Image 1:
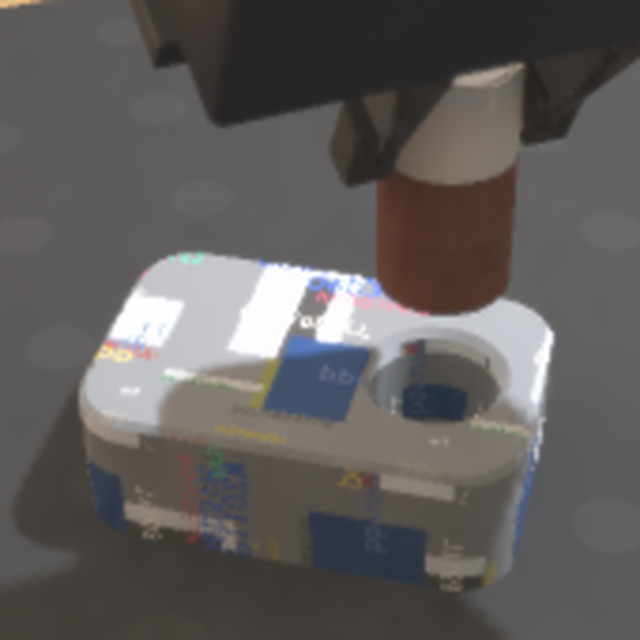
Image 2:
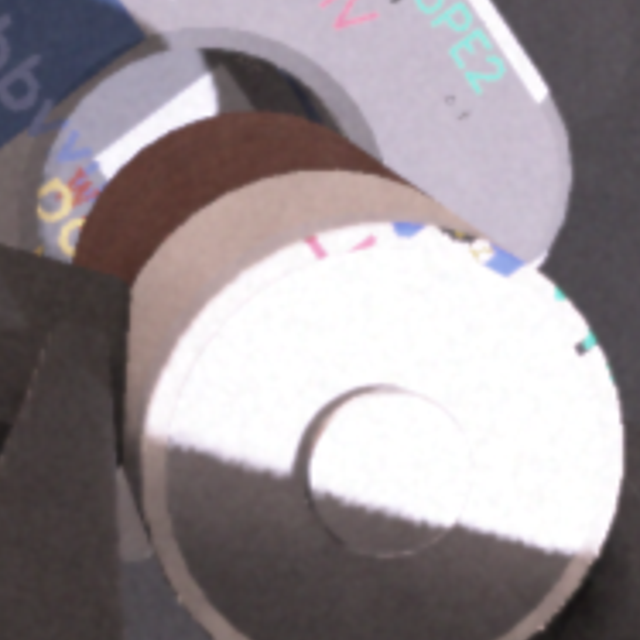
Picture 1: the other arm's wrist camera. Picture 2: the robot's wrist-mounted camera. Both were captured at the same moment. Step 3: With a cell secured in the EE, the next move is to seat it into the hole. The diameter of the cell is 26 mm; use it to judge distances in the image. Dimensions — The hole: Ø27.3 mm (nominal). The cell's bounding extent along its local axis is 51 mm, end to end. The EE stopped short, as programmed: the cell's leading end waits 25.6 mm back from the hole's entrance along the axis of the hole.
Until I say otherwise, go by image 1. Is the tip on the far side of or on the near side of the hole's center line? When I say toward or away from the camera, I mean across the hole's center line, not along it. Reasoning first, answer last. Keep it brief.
Image 1: tip at x=442, y=276, hole at x=435, y=373
Image 2: tip at x=249, y=290, hole at x=206, y=217
Let g be the gap along the axis, d the offset away from image 1's camera, and s the offset to the right in image 1
s ≈ 0.5 mm
In image 1 it looks 18.8 mm out along the axis: 0.77 g + 0.64 d = 18.8
In image 2 it looks -1.1 mm across the axis (right is positive): 0.99 d + 0.11 s = -1.1
Solving: g = 25.4 mm, d = -1.2 mm
=> near side
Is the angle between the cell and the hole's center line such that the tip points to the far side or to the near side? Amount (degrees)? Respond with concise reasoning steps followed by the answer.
If it were straight, the cell would be seen about 53° from end-on
It's seen about 53° from end-on
Its back end leans 53 - 53 = 0°
=> 0°
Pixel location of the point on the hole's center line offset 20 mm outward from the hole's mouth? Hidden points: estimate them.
x=439, y=295
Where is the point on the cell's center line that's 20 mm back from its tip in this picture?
x=446, y=191
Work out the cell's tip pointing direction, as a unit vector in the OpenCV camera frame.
[-0.09, 0.77, 0.63]
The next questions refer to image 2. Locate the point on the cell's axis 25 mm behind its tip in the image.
x=306, y=366
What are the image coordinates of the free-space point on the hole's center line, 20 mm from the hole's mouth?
x=243, y=260
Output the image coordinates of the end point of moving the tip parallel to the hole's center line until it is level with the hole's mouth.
x=201, y=231
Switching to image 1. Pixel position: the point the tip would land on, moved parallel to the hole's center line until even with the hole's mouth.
x=438, y=377
